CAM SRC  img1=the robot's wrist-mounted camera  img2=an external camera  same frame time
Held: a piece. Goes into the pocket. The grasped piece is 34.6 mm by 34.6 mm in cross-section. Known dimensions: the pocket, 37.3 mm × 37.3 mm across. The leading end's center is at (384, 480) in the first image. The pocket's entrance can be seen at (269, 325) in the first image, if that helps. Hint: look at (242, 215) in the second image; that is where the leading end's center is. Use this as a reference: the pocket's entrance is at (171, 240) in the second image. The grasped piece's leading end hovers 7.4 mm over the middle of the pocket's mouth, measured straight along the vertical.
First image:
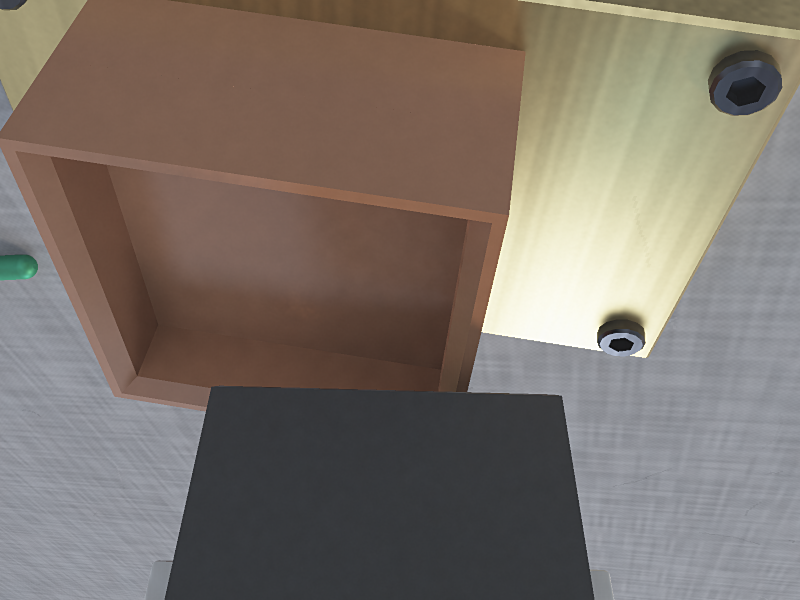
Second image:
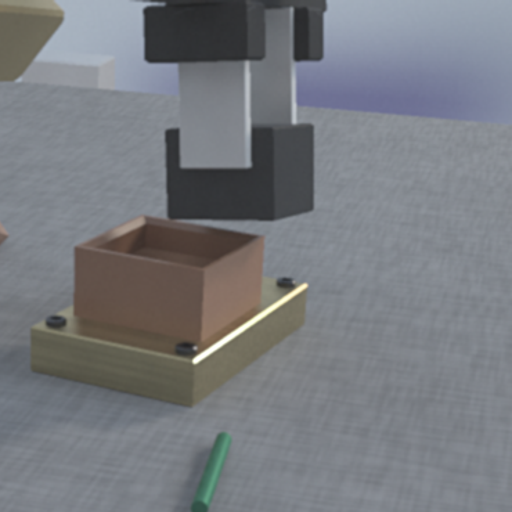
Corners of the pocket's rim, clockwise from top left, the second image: (87, 245), (146, 217), (252, 236), (199, 266)
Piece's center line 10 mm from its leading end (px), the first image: (382, 562)
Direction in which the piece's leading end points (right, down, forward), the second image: [0.02, 0.98, 0.21]
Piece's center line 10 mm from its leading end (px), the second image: (241, 182)

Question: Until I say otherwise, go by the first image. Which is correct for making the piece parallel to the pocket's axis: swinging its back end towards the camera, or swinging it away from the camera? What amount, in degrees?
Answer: 9° away

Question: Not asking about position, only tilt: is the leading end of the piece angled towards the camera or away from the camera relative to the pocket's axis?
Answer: Away

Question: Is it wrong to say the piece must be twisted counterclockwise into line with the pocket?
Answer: Yes

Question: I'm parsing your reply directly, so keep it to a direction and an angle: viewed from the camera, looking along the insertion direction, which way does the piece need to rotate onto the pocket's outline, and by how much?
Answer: clockwise 2°

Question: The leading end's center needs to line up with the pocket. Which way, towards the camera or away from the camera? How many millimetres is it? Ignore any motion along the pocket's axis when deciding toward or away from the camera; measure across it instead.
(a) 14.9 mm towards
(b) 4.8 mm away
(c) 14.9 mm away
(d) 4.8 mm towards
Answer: a
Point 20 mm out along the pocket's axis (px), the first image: (213, 506)

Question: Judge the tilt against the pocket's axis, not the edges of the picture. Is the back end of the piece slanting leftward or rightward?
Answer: It slants rightward.
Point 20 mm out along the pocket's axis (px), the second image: (173, 176)
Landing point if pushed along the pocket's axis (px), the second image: (240, 238)

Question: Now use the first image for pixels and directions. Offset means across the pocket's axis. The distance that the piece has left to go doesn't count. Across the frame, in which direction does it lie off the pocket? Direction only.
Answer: right

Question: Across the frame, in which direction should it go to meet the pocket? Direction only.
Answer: left
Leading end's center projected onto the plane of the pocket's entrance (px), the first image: (395, 423)
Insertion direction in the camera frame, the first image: [0.15, -0.79, 0.59]

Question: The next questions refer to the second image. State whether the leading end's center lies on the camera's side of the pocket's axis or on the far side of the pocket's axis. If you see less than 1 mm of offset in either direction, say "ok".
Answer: Far side

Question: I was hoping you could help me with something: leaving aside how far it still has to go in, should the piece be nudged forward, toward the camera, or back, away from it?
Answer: forward
